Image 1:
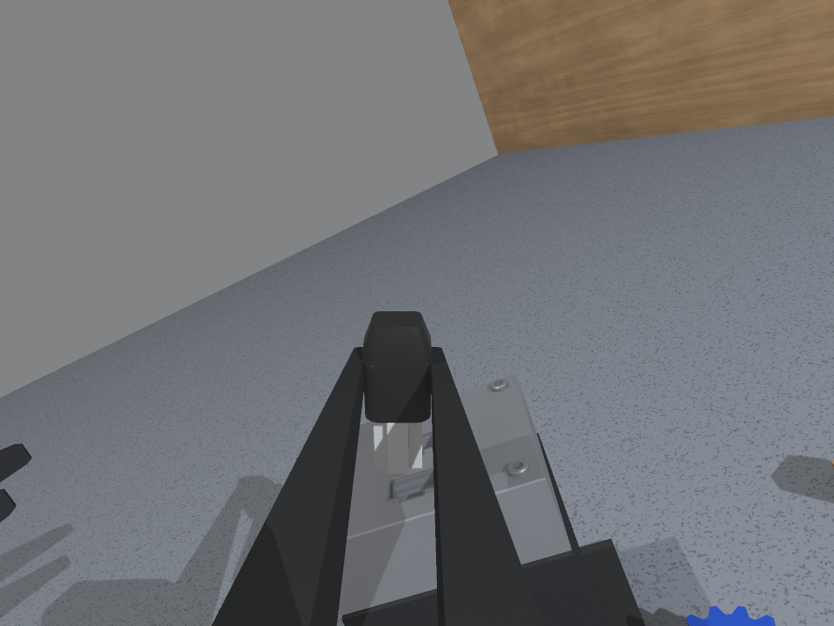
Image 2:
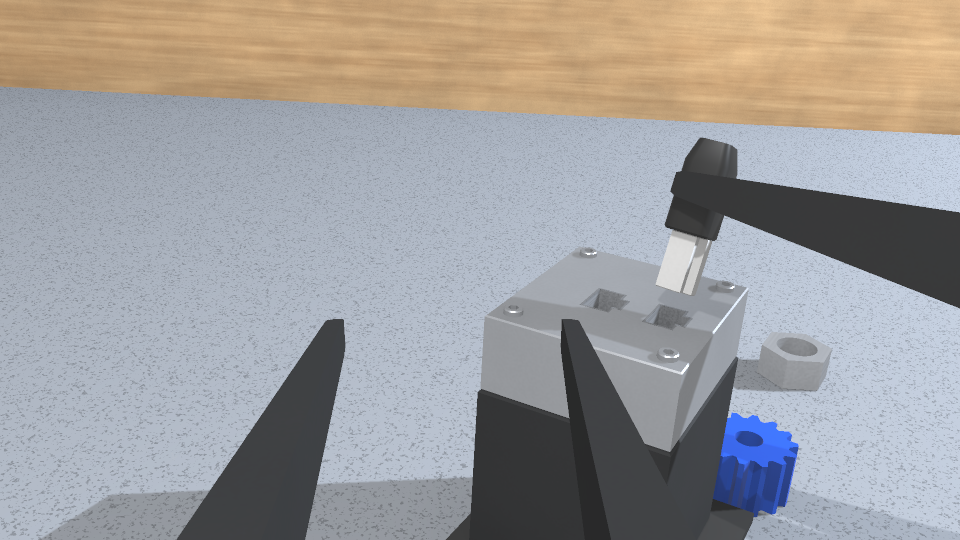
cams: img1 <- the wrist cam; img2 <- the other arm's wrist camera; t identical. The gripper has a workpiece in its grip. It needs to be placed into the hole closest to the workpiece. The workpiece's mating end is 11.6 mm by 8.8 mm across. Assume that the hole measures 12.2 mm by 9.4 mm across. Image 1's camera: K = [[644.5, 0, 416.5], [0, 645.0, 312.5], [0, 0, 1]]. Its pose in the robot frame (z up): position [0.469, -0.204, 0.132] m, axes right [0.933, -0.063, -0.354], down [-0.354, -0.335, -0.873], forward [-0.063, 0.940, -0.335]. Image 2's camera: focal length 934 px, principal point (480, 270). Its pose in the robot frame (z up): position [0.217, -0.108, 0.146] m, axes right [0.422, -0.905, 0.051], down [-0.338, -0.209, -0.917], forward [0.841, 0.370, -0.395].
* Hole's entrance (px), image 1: (412, 483)
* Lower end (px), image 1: (398, 460)
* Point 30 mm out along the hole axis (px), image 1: (367, 385)
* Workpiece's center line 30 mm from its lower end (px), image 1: (397, 355)
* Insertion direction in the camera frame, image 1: [0.35, 0.87, 0.34]
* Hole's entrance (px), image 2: (665, 316)
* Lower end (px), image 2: (672, 289)
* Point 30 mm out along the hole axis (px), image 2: (681, 209)
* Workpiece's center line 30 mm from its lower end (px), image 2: (707, 178)
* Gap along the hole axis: 8.3 mm
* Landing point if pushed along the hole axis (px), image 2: (668, 318)
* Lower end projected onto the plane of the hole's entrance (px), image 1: (410, 486)
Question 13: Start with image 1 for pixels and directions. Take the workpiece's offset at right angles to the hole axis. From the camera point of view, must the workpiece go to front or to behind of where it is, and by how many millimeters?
To behind, 0.8 mm
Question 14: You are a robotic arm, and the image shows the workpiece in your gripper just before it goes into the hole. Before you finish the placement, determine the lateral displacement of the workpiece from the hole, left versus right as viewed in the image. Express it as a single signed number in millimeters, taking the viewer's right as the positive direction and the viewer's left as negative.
-0.6 mm
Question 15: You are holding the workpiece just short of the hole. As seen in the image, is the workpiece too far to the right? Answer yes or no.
No
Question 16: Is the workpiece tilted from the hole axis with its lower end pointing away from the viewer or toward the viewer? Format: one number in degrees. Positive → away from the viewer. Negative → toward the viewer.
+10
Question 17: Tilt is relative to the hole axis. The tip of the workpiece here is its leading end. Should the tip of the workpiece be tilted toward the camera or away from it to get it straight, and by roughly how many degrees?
Toward the camera, 10°
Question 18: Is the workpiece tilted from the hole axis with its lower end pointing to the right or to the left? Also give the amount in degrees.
Left, 19 deg
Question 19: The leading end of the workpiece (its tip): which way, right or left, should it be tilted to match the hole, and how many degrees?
Right, 19°
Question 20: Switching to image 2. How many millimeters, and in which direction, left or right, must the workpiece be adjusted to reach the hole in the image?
0.8 mm, left
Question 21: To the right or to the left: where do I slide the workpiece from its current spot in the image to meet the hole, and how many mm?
To the left, 0.8 mm
